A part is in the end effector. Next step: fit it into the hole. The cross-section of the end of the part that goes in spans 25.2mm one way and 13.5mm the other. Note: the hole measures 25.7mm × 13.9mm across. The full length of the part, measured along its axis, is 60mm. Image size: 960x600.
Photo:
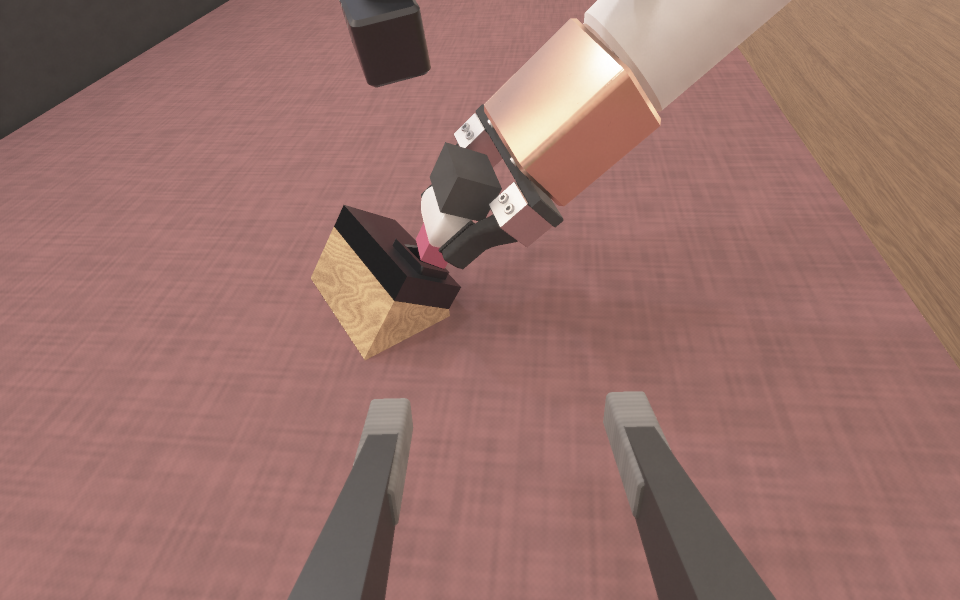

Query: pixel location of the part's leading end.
(429, 252)

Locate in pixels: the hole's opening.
(422, 255)

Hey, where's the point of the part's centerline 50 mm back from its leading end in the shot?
(465, 180)

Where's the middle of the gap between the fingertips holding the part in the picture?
(438, 232)

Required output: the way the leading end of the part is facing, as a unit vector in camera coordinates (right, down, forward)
[-0.44, 0.67, 0.60]

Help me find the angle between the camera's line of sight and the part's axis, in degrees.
54°

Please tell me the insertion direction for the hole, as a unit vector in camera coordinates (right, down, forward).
[-0.48, 0.82, 0.30]

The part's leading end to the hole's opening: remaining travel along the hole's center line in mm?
5.2 mm

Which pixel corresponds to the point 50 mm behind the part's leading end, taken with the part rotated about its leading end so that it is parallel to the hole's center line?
(470, 172)

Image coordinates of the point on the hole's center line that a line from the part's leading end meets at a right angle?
(426, 247)

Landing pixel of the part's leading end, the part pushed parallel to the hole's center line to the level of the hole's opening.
(424, 260)

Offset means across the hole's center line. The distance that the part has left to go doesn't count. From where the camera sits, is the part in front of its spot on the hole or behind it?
in front

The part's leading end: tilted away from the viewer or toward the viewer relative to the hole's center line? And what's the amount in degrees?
Away, 20°

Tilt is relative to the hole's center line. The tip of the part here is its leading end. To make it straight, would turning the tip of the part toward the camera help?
Yes

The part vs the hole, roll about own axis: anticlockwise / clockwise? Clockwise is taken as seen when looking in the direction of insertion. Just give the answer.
Clockwise

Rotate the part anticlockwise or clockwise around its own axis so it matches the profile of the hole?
Anticlockwise
